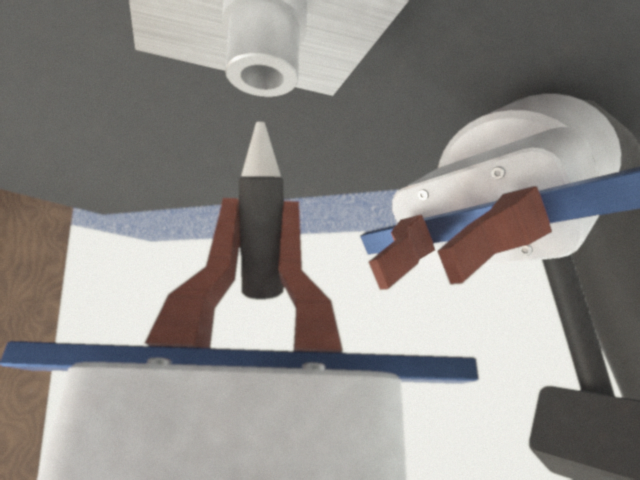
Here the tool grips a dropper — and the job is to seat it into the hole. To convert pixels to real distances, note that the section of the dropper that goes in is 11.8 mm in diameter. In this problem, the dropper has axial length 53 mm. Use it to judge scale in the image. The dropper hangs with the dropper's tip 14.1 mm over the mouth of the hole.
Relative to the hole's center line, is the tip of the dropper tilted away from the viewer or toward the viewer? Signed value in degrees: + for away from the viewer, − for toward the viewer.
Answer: -18
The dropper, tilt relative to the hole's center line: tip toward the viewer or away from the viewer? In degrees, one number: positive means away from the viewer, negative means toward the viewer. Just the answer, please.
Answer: -18
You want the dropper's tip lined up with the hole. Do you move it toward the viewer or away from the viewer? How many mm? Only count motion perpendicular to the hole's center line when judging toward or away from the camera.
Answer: toward, 1 mm
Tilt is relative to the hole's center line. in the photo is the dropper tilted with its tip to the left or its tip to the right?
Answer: left
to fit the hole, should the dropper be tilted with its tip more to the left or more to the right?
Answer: right
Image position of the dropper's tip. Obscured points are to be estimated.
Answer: [260, 122]
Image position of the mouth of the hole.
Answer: [262, 77]
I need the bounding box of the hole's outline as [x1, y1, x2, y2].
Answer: [240, 64, 283, 89]
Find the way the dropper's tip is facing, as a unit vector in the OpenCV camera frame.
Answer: [0.01, -0.99, -0.16]
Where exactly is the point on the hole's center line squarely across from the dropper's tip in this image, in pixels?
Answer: [260, 121]
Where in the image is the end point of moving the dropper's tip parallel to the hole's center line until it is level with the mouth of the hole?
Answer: [262, 79]
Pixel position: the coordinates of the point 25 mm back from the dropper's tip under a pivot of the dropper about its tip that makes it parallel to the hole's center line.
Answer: [256, 204]
